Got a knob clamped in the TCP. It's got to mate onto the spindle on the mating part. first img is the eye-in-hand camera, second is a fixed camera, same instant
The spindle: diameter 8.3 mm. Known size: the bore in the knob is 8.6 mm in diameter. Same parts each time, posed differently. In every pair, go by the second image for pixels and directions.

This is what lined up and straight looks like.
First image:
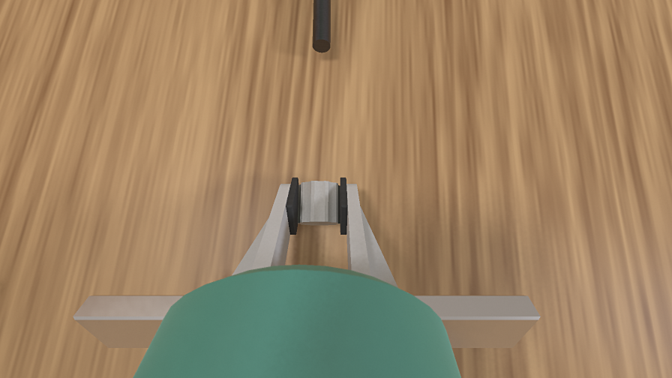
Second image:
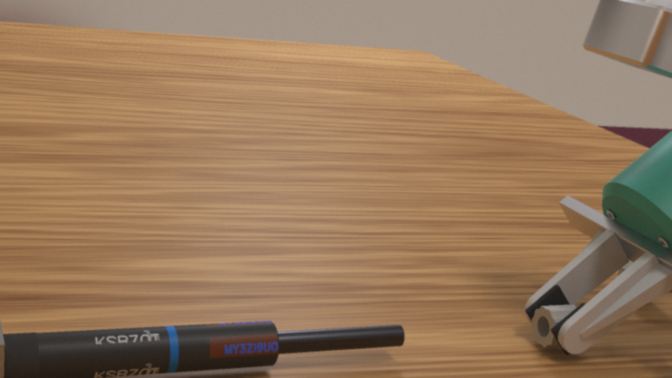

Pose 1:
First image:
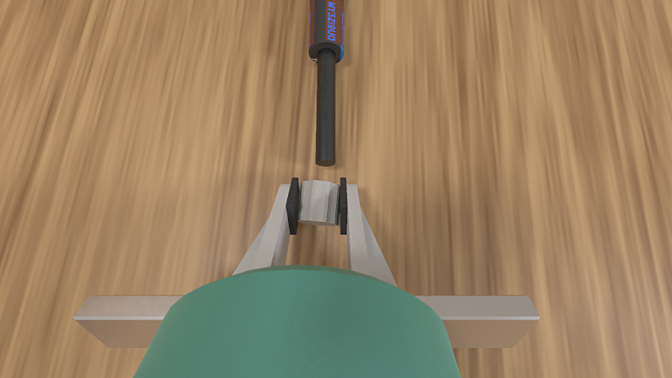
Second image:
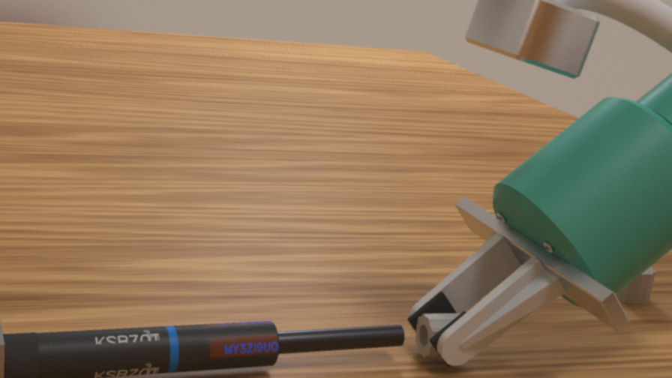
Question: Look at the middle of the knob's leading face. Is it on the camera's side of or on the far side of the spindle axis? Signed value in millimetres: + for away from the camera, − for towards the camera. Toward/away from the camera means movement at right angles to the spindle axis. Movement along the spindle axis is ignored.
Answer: -1.5
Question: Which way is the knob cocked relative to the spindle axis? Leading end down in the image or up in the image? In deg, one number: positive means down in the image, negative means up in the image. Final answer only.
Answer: -2.0
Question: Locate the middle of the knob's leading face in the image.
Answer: (423, 335)
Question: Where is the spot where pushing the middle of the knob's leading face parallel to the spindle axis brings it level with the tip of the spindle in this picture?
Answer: (401, 336)
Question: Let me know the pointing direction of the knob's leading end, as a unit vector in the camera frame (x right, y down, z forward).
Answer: [-0.95, -0.02, -0.30]
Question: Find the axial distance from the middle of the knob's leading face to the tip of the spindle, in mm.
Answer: 9.4
